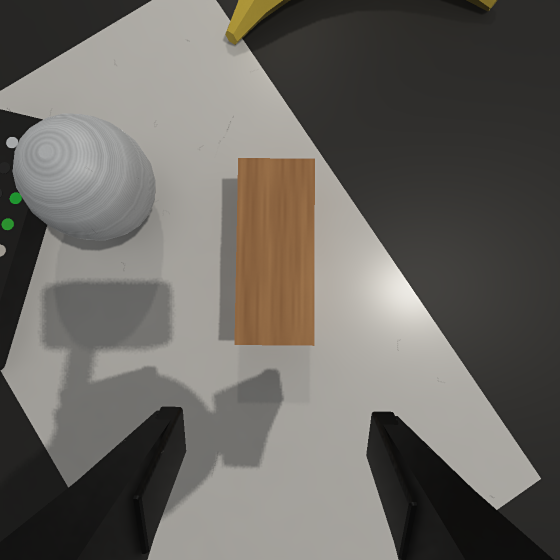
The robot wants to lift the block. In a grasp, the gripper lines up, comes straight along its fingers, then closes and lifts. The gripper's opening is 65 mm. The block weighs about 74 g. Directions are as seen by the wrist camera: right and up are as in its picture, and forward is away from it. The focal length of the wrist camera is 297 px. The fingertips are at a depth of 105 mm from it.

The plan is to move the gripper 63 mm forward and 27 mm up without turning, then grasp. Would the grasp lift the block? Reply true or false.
true

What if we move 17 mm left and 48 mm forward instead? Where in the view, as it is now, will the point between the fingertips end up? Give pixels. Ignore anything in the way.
(244, 383)

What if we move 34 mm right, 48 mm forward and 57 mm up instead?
(343, 274)
